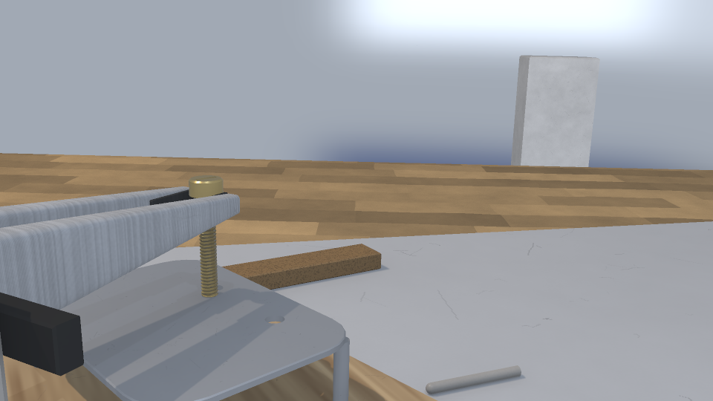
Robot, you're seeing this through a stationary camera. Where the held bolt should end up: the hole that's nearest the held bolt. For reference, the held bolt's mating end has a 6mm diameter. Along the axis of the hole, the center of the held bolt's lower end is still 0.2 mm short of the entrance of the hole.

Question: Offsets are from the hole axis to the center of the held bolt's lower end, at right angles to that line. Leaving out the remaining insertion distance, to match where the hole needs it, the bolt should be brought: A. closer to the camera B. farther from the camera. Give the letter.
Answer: B

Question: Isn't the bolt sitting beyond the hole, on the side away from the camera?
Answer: No
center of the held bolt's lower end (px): (209, 294)
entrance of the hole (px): (214, 288)
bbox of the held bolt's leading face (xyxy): [201, 291, 218, 297]
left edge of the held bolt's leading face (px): (201, 295)
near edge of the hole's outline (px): (214, 291)
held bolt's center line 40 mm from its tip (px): (206, 184)
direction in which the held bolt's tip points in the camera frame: [-0.02, 0.97, 0.24]
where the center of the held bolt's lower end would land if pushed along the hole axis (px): (209, 295)
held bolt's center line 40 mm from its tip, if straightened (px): (206, 184)
